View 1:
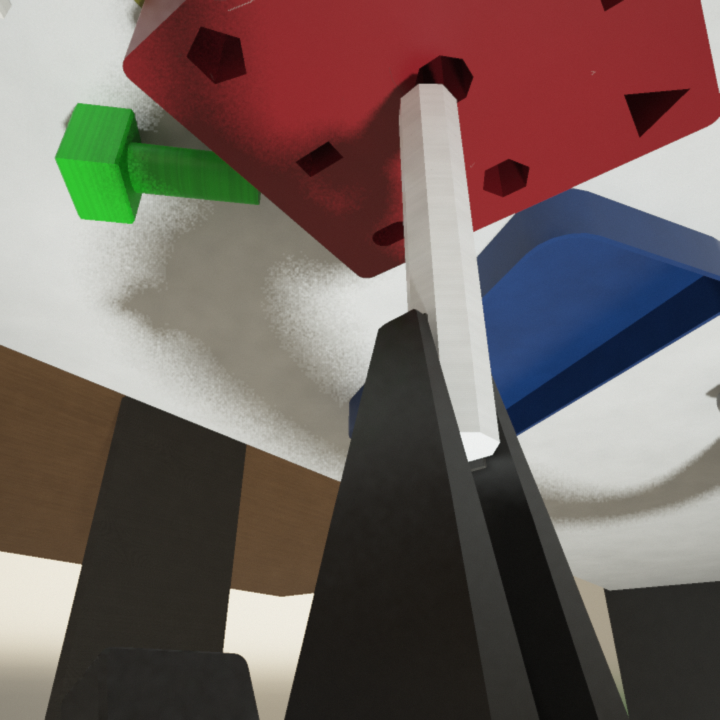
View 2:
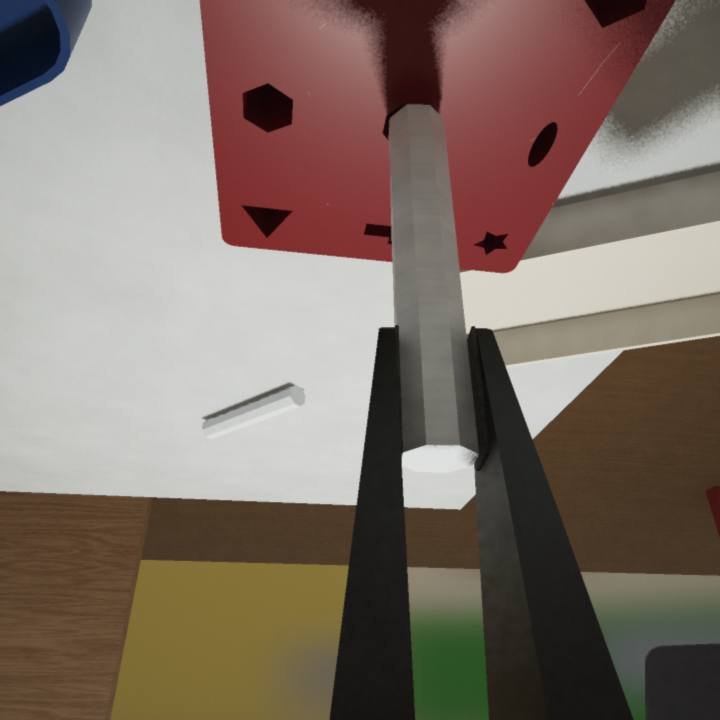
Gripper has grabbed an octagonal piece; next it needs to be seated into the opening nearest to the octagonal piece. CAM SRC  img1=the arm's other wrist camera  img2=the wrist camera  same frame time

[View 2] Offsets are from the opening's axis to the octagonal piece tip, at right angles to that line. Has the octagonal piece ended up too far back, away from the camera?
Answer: No
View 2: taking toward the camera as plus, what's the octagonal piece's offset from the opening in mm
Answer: +4.9 mm
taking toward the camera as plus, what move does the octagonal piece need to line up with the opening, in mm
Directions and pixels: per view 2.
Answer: -4.9 mm
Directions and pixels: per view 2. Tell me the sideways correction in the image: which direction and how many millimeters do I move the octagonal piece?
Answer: Left, 1.7 mm
